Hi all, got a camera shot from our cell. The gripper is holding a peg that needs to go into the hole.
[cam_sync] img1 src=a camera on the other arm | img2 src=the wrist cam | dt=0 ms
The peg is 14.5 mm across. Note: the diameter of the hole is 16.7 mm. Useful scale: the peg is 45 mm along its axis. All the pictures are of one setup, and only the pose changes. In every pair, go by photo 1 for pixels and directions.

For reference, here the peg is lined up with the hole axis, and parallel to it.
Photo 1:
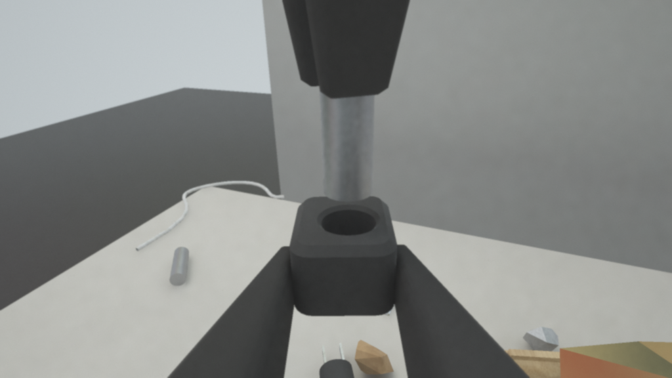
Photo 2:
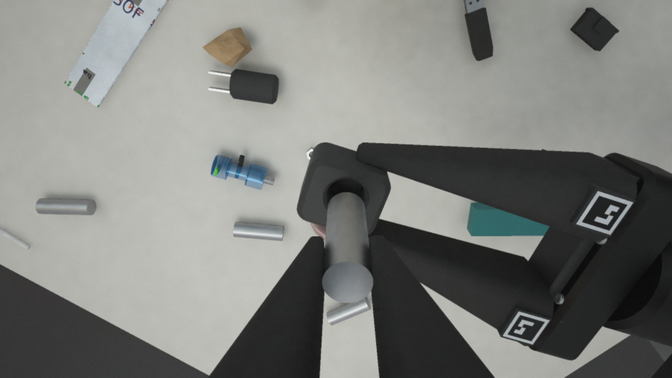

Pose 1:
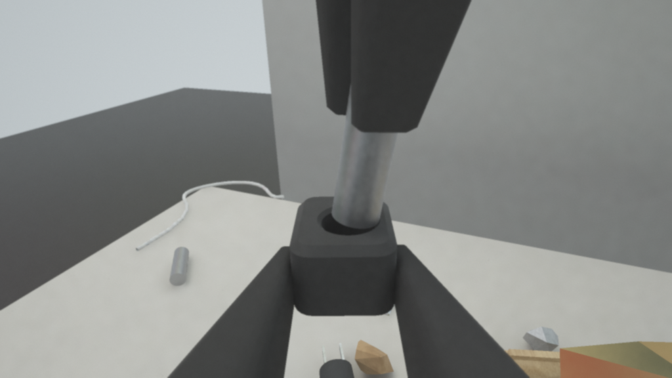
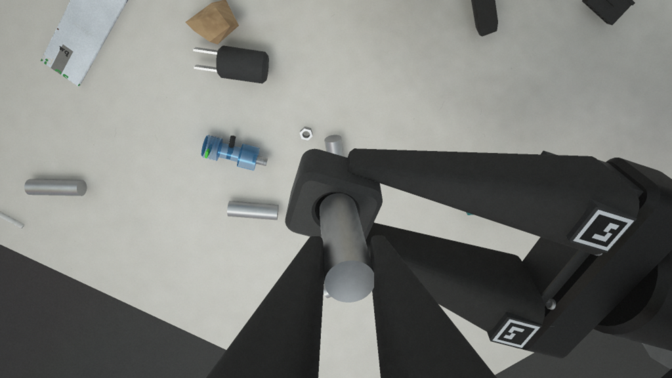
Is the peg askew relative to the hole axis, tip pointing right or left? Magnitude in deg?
9° left

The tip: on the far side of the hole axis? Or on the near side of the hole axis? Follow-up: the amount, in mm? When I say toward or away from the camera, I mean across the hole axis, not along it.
0.2 mm to the near side

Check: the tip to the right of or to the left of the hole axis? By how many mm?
2.1 mm right

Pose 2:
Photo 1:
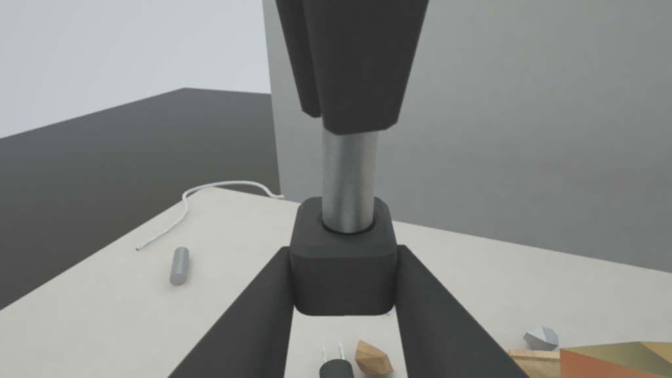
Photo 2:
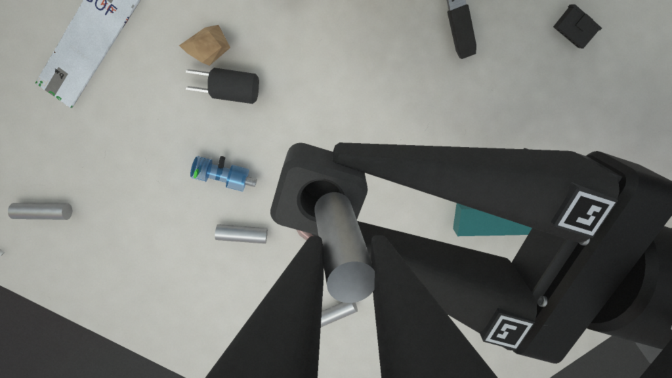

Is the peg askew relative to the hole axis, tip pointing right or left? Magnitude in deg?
2° left

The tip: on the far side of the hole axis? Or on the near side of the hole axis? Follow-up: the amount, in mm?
5.0 mm to the near side

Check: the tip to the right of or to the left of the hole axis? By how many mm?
0.3 mm left

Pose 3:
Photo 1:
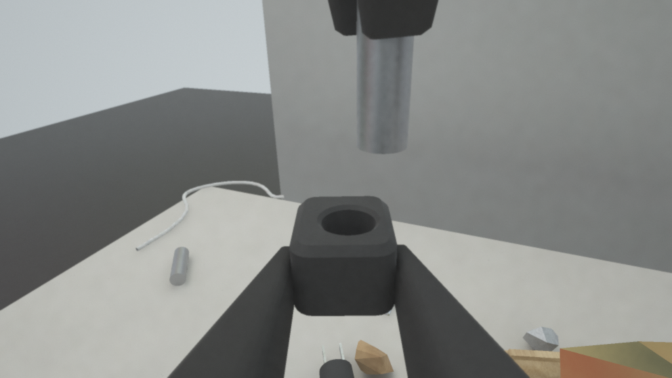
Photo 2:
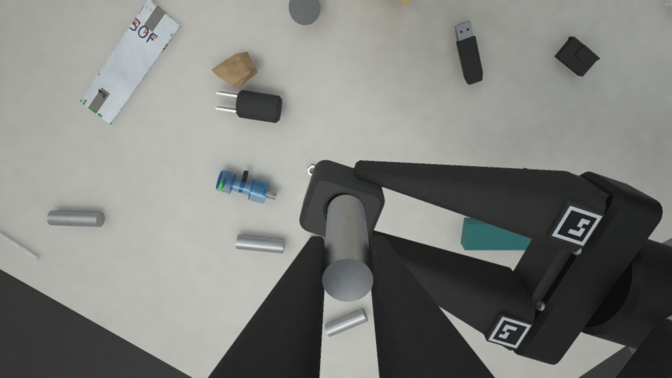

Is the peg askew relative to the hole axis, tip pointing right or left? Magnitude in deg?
0°

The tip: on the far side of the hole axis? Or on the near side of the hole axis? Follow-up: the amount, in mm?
3.2 mm to the far side

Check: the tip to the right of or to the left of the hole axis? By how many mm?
9.6 mm right
